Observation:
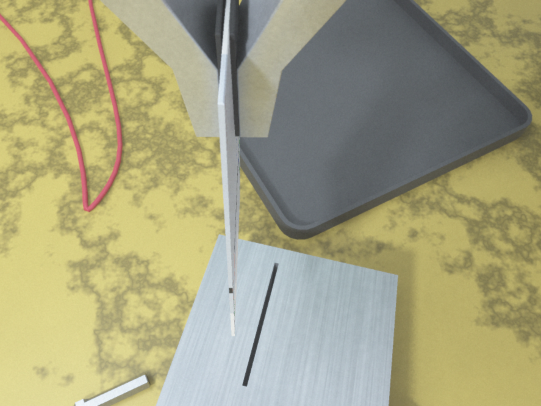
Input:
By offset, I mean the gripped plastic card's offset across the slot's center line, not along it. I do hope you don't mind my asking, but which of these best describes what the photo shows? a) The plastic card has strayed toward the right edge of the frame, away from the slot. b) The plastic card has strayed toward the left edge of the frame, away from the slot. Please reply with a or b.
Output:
b

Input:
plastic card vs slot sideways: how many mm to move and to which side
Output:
10.8 mm, right

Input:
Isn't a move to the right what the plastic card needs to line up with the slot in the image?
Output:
Yes

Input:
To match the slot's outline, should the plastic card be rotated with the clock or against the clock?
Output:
with

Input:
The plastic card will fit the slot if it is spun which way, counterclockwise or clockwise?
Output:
clockwise

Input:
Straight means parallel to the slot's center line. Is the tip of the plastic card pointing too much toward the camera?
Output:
No

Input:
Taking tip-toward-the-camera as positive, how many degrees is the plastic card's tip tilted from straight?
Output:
-3 degrees
